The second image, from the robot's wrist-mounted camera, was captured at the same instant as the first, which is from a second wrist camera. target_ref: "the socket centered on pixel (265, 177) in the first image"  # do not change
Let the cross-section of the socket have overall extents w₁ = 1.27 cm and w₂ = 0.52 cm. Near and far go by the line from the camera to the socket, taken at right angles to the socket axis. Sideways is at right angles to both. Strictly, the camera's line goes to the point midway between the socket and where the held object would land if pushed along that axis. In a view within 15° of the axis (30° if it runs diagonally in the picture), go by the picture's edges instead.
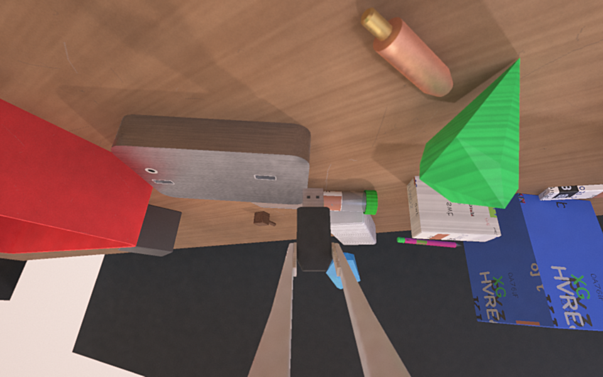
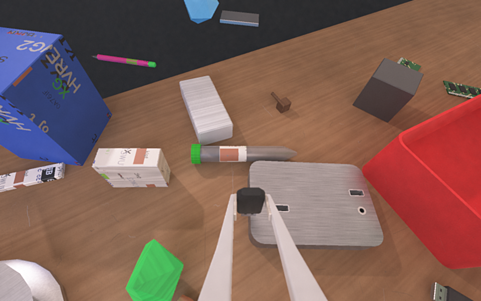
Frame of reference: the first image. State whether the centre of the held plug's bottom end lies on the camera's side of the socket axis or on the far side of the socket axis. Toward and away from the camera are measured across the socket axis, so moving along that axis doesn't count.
Camera's side
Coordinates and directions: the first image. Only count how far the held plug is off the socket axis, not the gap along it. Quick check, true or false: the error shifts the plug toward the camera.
True
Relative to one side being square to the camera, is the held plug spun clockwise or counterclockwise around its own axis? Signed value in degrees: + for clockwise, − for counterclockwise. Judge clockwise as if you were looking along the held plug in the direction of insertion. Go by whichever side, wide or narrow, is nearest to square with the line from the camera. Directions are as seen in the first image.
3
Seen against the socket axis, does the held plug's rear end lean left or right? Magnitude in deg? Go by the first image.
Right, 3 degrees
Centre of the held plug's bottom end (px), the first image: (312, 189)
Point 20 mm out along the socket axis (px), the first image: (261, 207)
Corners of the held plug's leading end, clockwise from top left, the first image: (302, 187), (323, 187), (322, 190), (302, 190)
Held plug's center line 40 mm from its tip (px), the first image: (314, 258)
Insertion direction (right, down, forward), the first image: [0.06, -0.92, 0.39]
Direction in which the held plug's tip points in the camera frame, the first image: [0.00, -0.92, 0.39]
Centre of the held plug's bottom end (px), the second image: (248, 213)
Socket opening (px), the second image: (281, 208)
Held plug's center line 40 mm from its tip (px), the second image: (250, 194)
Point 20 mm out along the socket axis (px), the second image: (286, 200)
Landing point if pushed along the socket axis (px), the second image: (247, 216)
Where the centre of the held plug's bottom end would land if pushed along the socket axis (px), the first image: (313, 174)
